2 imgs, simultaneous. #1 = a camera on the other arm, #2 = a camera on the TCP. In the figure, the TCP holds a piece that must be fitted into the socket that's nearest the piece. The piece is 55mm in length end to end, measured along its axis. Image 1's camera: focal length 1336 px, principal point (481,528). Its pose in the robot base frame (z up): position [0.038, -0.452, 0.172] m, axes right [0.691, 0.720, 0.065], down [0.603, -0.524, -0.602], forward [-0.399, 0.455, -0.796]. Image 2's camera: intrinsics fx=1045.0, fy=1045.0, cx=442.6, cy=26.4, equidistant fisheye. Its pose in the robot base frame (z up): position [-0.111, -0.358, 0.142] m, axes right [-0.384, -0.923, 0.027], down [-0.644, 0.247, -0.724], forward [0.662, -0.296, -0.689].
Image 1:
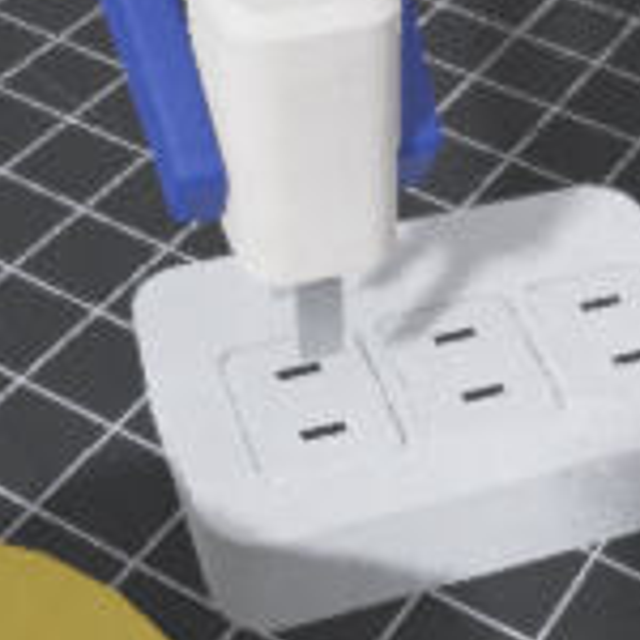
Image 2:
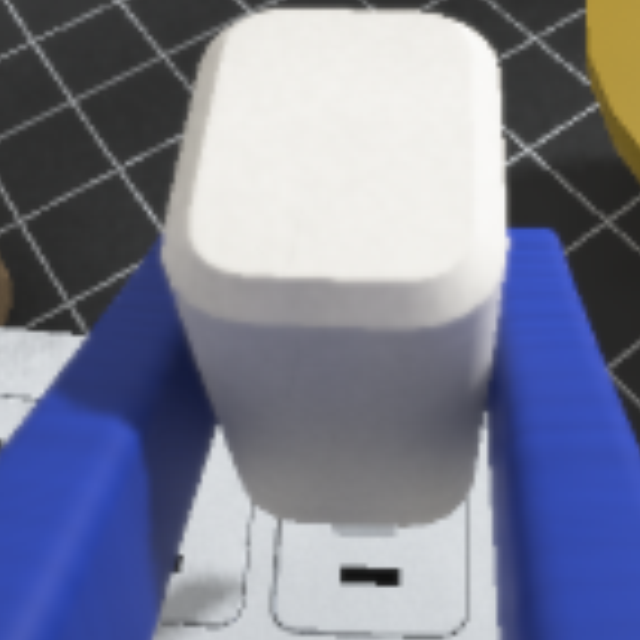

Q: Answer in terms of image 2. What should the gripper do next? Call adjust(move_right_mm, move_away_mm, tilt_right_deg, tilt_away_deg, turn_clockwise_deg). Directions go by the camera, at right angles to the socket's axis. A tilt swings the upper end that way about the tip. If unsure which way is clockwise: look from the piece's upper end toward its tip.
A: adjust(0.0, -0.2, 0, 0, 0)
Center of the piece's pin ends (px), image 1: (307,324)
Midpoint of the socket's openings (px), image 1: (311,400)
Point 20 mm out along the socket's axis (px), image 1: (305,302)
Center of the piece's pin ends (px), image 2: (367,474)
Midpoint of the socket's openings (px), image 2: (372,525)
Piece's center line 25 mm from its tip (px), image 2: (357,365)
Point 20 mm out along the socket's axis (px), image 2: (365,462)
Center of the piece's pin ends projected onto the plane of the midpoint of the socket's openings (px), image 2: (372,523)
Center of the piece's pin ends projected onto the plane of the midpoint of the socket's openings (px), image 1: (311,401)
